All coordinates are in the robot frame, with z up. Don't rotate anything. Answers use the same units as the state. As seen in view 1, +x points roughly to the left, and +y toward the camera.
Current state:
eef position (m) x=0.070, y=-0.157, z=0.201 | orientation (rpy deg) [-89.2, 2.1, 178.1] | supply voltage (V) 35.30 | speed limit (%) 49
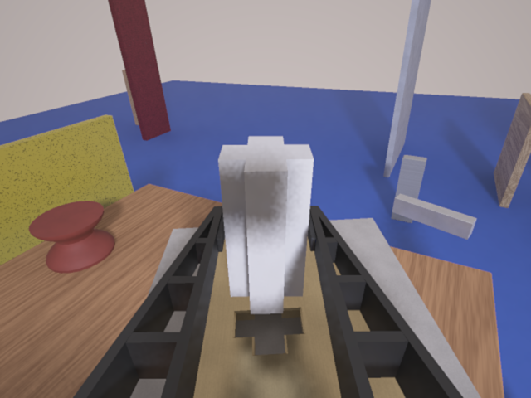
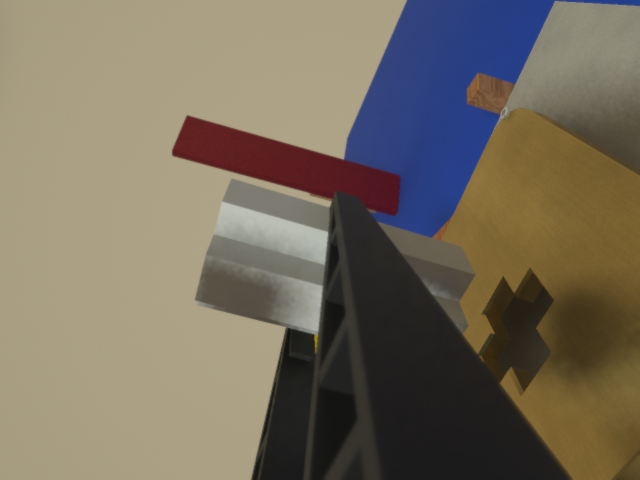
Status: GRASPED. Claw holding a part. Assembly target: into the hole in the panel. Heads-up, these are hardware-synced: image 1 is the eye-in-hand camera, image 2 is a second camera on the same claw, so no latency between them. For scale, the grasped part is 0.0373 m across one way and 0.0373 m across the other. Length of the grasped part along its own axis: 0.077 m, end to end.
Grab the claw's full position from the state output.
x=0.070, y=-0.157, z=0.201
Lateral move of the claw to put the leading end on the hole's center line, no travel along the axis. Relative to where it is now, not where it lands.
x=0.000, y=0.005, z=0.000
